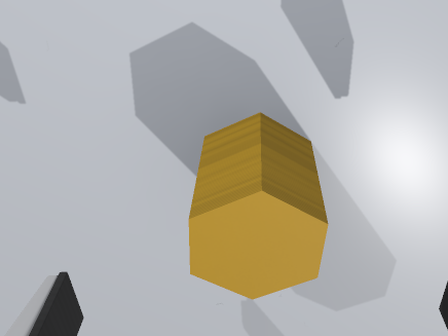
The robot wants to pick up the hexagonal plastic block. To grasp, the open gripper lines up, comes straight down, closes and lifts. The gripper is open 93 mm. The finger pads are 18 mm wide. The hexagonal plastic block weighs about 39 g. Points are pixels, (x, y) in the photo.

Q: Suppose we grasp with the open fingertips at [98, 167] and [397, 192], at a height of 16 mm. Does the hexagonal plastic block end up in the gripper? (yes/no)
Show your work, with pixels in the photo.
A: Way in: clear.
The fingers overlap it by 23 mm from their tips.
Width at the pads: 36 mm
Once gripped, the pads press on it head-on.
Weight: about 39 g
Center of mass: [256, 201], 6 mm horizontally from the middle of where it's gripped
The pads can hold that.
Answer: yes
